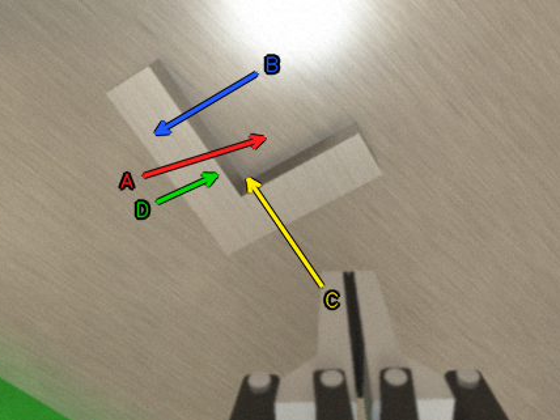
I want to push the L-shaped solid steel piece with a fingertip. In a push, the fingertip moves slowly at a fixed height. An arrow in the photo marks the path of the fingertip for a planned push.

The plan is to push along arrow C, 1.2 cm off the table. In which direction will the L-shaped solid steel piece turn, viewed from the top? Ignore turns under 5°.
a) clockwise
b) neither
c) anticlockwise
b
